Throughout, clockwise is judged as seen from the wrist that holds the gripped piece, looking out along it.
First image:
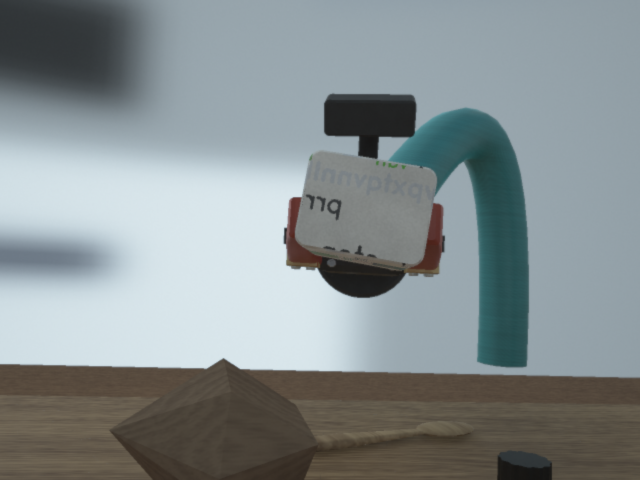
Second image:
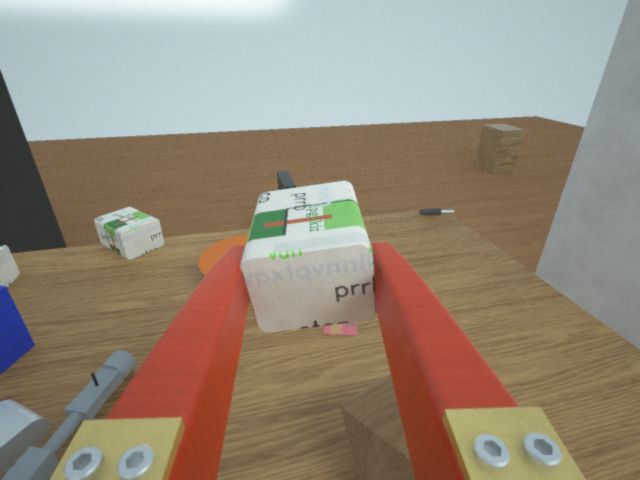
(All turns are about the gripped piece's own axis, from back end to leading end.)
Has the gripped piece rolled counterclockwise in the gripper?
Yes
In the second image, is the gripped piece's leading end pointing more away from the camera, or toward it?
Away
